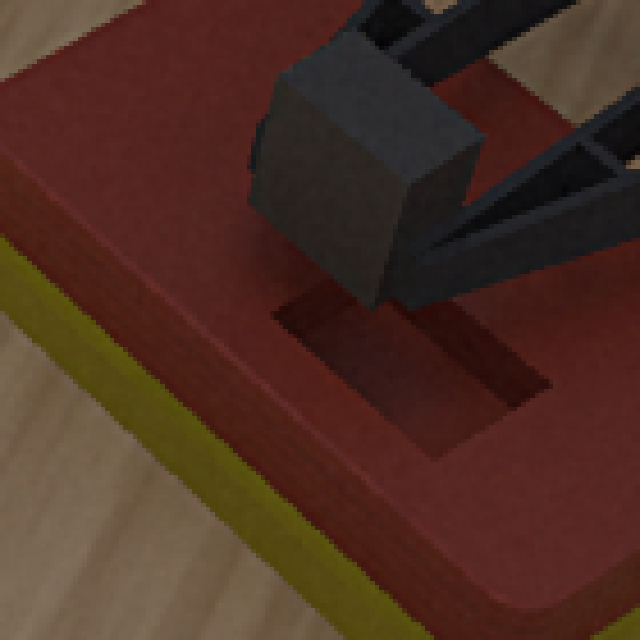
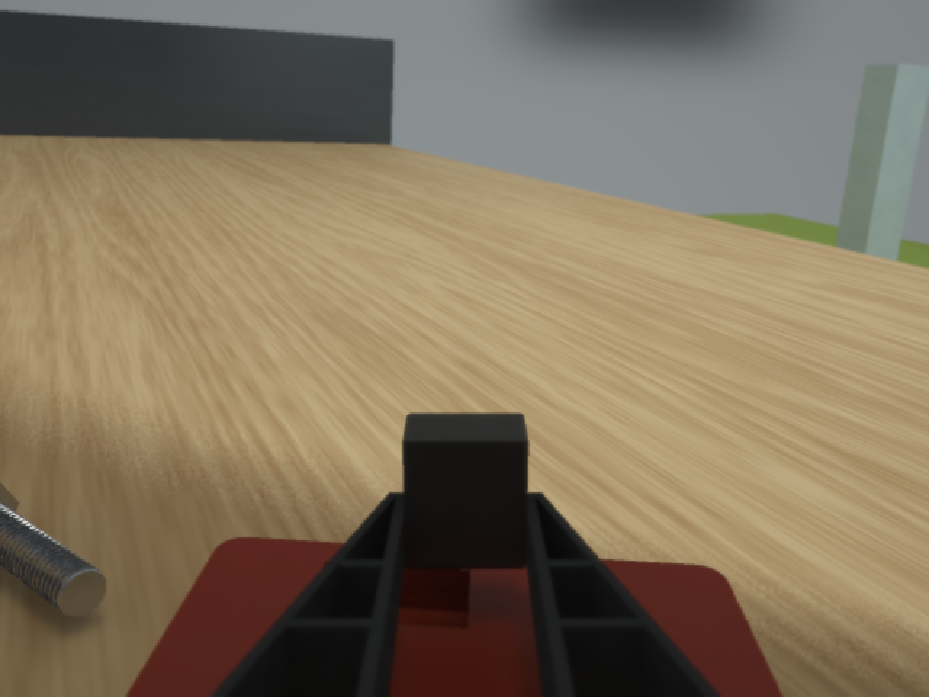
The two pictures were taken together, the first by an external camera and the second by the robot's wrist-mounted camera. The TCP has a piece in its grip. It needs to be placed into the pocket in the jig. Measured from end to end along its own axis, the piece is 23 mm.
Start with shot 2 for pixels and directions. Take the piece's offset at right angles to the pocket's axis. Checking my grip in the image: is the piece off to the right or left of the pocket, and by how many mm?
Right, 12 mm
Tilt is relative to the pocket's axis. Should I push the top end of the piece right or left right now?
Right
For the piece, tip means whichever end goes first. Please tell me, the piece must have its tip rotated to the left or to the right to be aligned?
To the left.
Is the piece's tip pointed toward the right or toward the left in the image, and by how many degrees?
Toward the right, 3°
